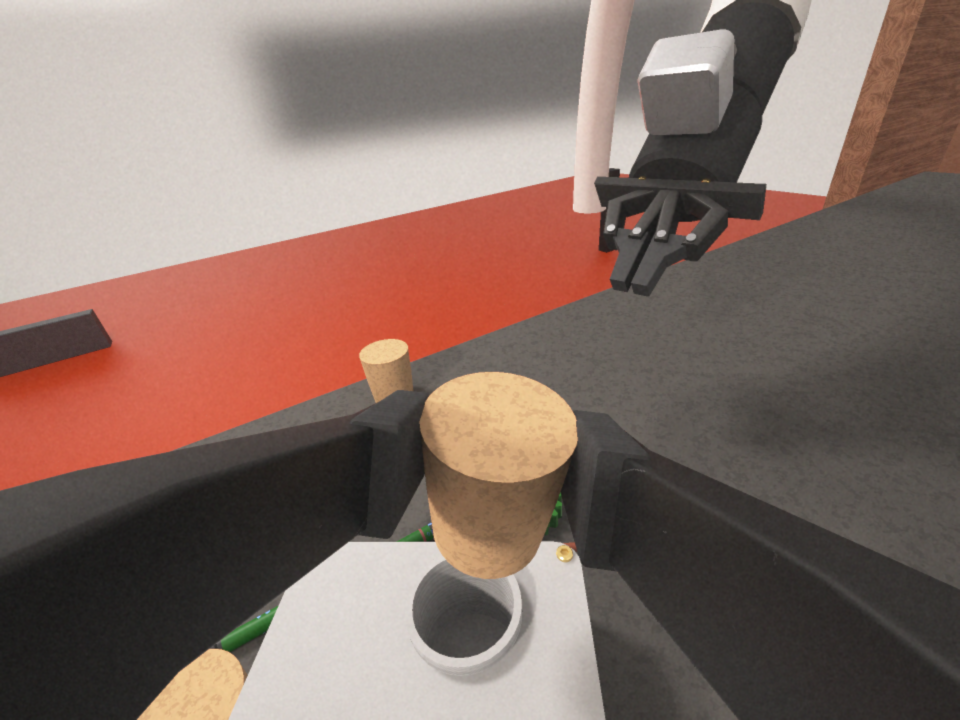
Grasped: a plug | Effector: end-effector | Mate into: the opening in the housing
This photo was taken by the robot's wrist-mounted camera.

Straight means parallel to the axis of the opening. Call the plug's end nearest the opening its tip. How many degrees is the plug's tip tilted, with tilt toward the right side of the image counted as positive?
-7°
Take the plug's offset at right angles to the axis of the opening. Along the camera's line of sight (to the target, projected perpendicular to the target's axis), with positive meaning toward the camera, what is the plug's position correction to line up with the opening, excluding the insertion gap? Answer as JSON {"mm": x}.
{"mm": -4.2}
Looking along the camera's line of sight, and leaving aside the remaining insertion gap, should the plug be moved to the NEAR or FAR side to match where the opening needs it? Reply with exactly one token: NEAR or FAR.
FAR
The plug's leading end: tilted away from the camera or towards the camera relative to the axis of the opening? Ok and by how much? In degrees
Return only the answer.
5° away
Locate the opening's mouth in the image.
[462, 601]
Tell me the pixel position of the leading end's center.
[487, 525]
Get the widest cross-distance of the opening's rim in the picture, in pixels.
106
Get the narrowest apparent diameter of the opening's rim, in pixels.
98
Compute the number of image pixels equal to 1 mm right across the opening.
3.1
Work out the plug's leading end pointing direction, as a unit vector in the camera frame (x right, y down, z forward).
[-0.05, 0.81, 0.58]
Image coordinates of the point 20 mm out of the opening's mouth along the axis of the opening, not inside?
[455, 565]
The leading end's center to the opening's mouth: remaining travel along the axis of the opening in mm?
41.1 mm
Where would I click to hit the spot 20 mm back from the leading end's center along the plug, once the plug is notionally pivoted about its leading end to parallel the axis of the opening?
[481, 473]
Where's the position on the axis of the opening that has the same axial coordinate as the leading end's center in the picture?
[447, 520]
